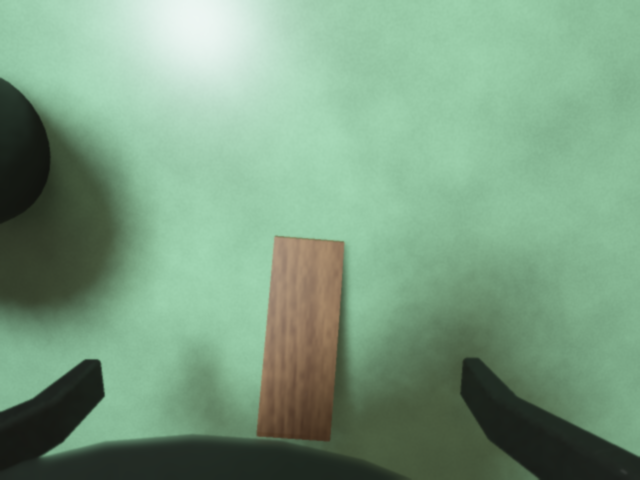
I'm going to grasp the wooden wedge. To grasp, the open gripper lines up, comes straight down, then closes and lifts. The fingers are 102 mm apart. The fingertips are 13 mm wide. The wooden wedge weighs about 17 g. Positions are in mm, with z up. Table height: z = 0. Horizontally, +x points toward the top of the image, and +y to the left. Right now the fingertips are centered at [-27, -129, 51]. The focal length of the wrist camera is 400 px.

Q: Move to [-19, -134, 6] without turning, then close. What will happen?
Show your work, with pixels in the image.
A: Open fingertips: [172, 297] and [433, 296]
Their height above the table: 6 mm
Way in: clear.
The fingers overlap it by 6 mm from their tips.
Width at the pads: 27 mm
Once gripped, the pads press on it head-on.
Weight: about 17 g
Center of mass: [300, 352], 22 mm horizontally from the middle of where it's gripped
The pads can hold that.
Answer: It's held firmly, and lifts cleanly.
